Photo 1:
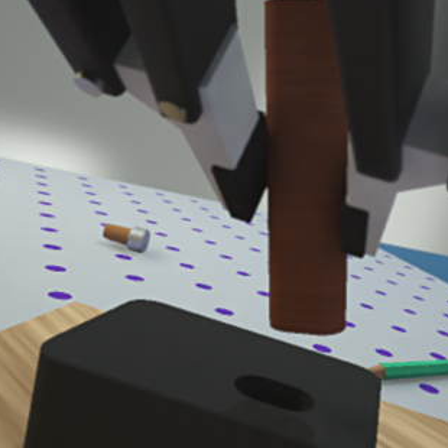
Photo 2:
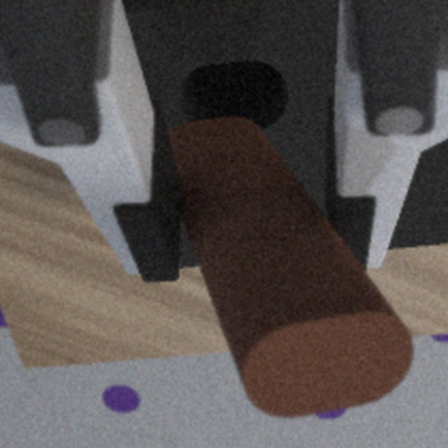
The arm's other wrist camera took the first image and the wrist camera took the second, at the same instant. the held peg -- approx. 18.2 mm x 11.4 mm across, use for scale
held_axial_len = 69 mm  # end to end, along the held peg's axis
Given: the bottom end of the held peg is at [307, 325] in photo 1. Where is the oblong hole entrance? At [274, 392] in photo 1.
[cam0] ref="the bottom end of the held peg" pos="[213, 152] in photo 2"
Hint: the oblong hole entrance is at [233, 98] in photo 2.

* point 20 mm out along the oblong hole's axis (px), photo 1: [296, 315]
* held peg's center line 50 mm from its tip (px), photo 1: [308, 101]
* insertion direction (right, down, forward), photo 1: [-0.27, 0.94, 0.22]
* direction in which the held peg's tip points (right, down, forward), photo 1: [-0.01, 0.96, 0.28]
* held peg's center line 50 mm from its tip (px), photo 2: [285, 284]
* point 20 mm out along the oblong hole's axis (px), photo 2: [228, 145]
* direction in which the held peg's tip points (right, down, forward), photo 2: [-0.23, -0.50, 0.83]
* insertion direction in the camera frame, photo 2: [0.00, -0.61, 0.79]
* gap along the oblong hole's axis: 17.9 mm
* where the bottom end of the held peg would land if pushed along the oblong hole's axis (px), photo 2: [219, 110]
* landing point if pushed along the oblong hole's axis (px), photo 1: [288, 393]

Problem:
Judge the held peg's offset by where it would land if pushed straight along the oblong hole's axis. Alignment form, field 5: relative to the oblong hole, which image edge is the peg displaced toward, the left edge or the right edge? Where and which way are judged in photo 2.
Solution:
Left edge

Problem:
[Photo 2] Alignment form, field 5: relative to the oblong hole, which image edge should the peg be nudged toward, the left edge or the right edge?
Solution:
Right edge

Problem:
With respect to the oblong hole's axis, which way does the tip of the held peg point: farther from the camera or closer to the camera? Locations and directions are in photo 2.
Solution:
farther

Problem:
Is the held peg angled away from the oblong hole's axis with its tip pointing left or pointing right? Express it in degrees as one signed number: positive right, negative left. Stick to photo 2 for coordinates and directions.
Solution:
-12.5

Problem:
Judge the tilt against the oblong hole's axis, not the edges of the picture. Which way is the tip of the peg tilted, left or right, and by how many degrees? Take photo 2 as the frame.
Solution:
Left, 12.5 degrees

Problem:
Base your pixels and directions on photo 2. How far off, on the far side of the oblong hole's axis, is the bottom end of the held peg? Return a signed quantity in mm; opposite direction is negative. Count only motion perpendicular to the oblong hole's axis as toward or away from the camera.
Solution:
2.7

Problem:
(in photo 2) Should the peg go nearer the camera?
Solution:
Yes

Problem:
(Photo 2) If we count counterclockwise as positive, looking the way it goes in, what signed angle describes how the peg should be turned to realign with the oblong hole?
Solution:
4.1°

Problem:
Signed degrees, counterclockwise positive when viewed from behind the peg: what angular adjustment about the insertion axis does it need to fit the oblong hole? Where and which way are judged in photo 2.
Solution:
+4.1

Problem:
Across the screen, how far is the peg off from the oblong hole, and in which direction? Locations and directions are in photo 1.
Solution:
3.1 mm to the right

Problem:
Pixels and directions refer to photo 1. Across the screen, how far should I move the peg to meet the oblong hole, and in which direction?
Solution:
3.1 mm to the left
